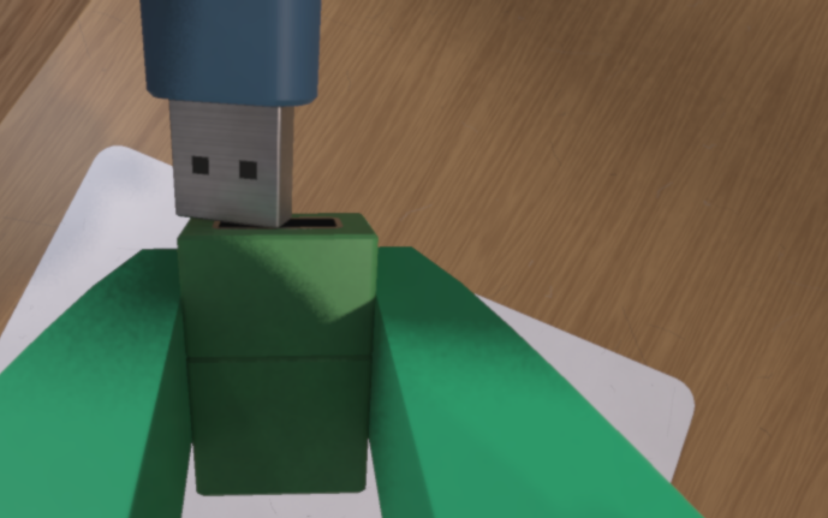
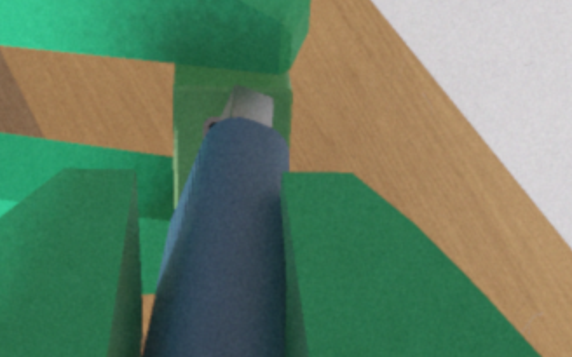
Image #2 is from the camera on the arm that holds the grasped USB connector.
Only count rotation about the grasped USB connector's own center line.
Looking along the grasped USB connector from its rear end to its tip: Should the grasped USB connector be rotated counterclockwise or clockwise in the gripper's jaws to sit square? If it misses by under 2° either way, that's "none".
counterclockwise

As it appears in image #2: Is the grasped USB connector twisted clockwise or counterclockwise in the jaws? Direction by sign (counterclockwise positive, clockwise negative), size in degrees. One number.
-20
